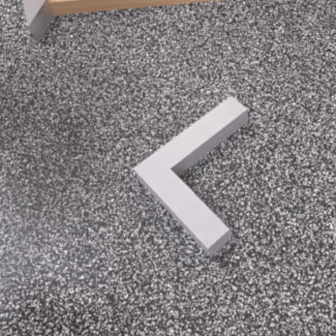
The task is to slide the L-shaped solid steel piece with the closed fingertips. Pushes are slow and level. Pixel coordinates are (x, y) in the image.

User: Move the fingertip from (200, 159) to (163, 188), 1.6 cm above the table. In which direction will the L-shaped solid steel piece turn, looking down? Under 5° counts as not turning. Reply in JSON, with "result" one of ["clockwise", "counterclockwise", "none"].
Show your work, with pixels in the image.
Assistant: In the image, it goes mostly left.
The center of mass is at (192, 169).
The push's line passes through the center of mass.
Pushing left, through the center of mass, slides it with almost no turn.
Answer: {"result": "none"}
